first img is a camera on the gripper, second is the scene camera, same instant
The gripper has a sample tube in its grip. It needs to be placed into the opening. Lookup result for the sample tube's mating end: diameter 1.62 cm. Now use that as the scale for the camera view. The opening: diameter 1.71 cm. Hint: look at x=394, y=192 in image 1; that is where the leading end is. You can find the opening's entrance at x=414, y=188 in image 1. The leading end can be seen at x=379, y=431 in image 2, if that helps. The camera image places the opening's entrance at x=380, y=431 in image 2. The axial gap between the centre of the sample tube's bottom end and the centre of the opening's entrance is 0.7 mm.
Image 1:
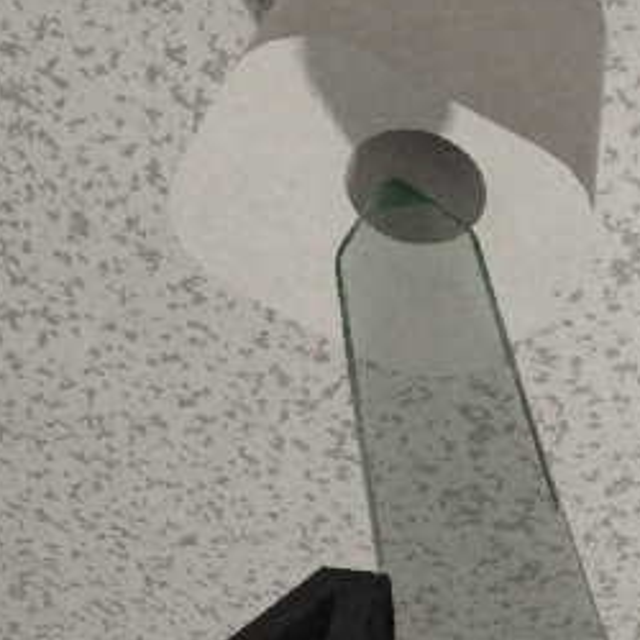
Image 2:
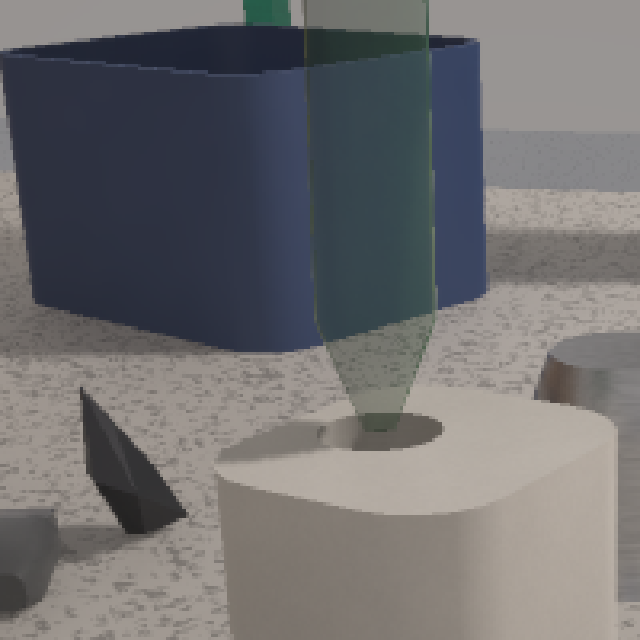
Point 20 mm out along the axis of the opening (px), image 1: x=382, y=293
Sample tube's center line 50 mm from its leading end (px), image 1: x=462, y=500
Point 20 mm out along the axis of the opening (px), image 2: x=371, y=283
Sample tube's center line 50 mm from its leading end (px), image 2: x=366, y=42
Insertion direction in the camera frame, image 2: [0.03, 0.91, 0.42]
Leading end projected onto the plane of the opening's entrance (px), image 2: x=379, y=436
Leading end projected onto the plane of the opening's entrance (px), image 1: x=395, y=188
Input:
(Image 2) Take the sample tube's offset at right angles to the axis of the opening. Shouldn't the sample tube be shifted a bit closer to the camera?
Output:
No
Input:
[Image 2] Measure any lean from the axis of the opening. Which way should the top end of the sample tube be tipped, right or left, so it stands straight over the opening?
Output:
It should be tipped left.
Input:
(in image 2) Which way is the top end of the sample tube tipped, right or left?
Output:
It's tipped right.
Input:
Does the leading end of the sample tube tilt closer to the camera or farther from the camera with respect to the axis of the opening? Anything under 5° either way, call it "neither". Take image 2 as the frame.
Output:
Closer
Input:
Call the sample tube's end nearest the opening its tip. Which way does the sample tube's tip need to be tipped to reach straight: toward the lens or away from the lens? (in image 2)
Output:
Away from the lens, by 17°.
